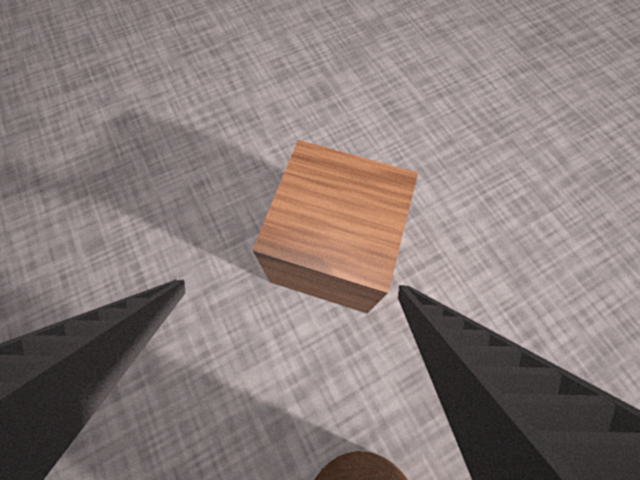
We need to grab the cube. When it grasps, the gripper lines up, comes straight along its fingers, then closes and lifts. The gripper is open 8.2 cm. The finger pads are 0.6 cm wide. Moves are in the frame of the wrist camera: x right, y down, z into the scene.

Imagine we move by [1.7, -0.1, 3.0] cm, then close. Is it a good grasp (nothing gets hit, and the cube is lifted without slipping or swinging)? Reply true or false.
false

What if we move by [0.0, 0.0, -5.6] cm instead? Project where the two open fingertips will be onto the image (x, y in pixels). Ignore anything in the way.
[79, 322] and [459, 332]

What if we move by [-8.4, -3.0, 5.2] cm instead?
[68, 217] and [220, 221]
